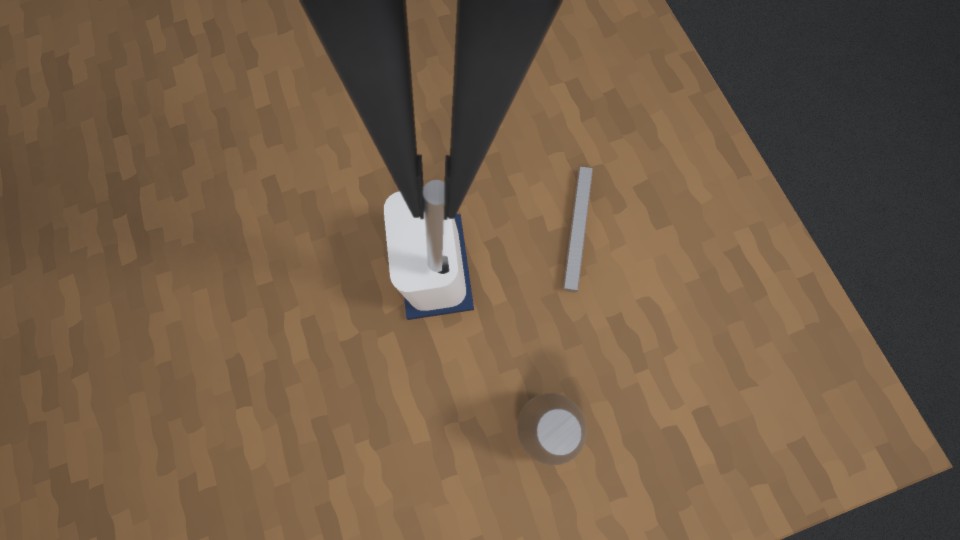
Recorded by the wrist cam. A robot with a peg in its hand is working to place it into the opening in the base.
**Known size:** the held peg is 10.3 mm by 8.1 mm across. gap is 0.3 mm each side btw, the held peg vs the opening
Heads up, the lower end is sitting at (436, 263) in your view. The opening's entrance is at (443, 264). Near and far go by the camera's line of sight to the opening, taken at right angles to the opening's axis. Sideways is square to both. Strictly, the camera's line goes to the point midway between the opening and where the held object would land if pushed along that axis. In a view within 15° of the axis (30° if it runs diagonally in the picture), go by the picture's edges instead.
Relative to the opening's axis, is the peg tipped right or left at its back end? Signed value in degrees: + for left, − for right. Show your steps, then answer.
Lower end at (436, 263)
50 mm back along its center line: (436, 230)
If it were straight, that would be at (421, 231)
The difference has a component of 14.5 px right
At about 2.21 px/mm, that's 14.5 / 2.21 = 6.6 mm
Its back end leans asin(6.6 / 50) = 8° that way, so its lower end points left
=> -8

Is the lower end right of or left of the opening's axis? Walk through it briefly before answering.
Lower end at (436, 263), opening at (443, 264)
Gap along the axis ≈ 9.7 mm
Pushed straight in, it lands at (439, 267)
Its miss has a component of 4.8 px left
Scale that way ≈ 1.76 px/mm
Offset = 4.8 / 1.76 = 2.7 mm
=> Left

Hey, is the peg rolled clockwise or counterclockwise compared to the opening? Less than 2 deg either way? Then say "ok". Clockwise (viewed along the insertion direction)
Clockwise

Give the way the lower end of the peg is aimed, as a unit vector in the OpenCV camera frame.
[-0.08, 0.28, 0.96]

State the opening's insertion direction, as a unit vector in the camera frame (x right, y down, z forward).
[0.06, 0.27, 0.96]

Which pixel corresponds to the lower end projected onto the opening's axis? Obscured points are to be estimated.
(440, 259)
